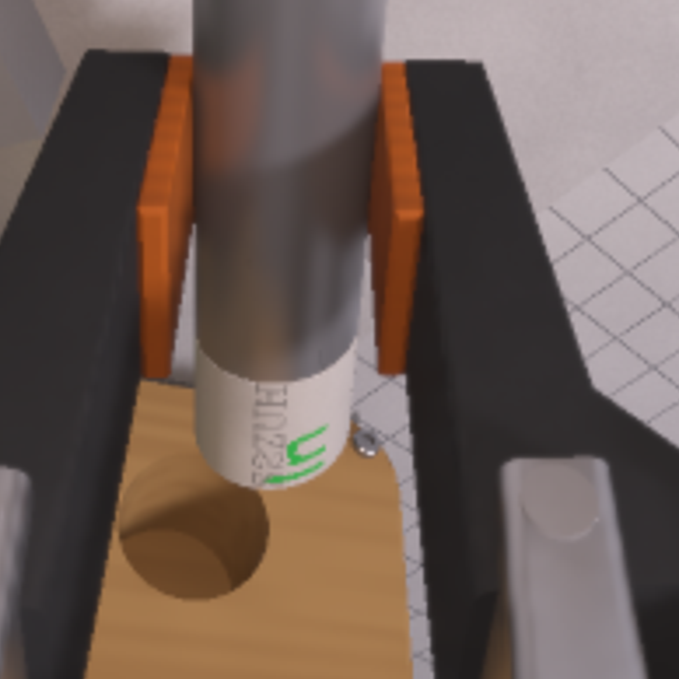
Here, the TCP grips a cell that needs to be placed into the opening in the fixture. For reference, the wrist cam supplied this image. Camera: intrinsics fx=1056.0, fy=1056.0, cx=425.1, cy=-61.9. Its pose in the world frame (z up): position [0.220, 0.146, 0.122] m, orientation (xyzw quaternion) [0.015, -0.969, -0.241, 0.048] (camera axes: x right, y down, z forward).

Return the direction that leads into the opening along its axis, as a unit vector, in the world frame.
[0.30, 0.95, 0.00]

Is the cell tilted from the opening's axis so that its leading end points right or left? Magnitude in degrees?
Right, 15 degrees

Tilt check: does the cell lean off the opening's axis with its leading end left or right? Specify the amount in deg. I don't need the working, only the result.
Right, 15 degrees

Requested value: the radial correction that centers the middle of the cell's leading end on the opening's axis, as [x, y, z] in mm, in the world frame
[3.6, -1.1, -0.6]

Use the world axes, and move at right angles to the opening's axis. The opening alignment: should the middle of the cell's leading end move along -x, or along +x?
+x

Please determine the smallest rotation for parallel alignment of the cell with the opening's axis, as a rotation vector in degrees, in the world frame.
[-1, 0, -15]

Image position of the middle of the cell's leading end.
(272, 421)

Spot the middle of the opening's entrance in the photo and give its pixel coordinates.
(195, 522)

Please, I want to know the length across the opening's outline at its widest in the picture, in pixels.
153 px

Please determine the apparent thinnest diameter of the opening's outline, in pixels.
145 px

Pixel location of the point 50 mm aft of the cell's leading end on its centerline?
(288, 67)

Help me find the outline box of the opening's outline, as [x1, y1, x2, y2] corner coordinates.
[117, 452, 268, 600]

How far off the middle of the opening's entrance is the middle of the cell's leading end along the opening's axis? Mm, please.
21.4 mm

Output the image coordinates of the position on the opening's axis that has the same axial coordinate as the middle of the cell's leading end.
(242, 411)

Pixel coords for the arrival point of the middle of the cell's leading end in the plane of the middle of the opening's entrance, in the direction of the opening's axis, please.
(223, 531)

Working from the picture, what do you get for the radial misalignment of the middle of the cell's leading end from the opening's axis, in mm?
3.8 mm
